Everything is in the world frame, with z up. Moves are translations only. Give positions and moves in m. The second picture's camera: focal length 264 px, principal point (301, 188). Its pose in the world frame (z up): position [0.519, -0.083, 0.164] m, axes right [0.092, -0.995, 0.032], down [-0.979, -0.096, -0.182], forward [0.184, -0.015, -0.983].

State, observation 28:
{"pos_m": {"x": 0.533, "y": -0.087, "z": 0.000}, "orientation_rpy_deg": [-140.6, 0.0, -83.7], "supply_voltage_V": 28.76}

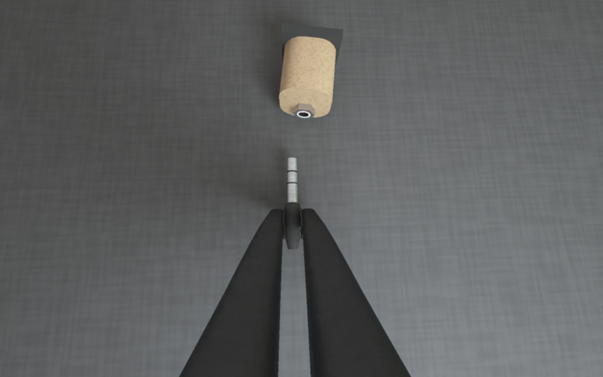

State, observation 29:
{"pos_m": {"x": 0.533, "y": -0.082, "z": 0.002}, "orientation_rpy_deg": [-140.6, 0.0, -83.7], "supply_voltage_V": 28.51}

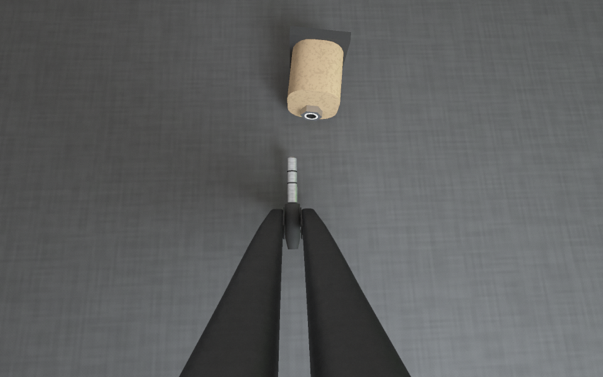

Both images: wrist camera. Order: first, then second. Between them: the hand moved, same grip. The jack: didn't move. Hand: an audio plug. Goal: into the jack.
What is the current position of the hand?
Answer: {"x": 0.533, "y": -0.082, "z": 0.002}
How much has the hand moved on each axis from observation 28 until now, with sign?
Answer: {"x": 0.000, "y": 0.005, "z": 0.002}
